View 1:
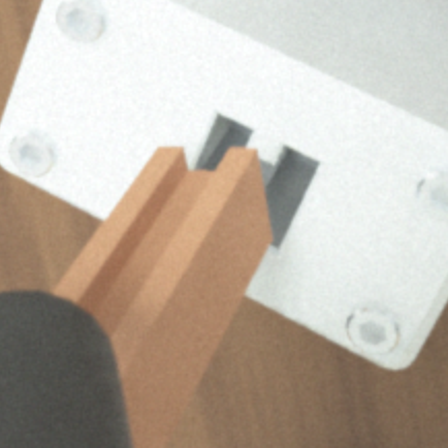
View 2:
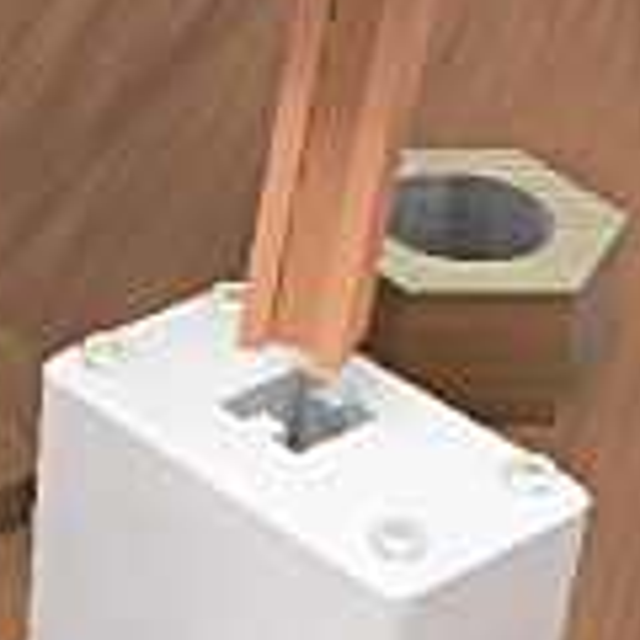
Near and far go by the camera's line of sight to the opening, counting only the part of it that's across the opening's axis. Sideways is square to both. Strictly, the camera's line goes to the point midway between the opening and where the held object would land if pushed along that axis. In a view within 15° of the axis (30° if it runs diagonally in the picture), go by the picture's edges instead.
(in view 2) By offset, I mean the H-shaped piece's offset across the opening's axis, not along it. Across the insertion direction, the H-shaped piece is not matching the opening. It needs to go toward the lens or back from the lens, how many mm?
Back from the lens, 4 mm.
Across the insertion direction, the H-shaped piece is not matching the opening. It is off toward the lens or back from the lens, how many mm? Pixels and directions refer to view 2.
Toward the lens, 4 mm.
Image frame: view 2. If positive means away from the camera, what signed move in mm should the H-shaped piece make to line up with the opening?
+4 mm
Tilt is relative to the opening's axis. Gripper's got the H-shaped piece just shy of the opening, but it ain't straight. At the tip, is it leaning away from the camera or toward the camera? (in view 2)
Toward
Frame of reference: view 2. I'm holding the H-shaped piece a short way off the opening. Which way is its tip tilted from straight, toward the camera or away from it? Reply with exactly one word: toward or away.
toward
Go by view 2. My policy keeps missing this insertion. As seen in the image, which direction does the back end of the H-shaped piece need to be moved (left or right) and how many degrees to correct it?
Left, 3.7 degrees
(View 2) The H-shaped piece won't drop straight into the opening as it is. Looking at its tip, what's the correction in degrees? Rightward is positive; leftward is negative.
+3.7°
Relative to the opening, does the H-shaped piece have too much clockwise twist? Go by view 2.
No.
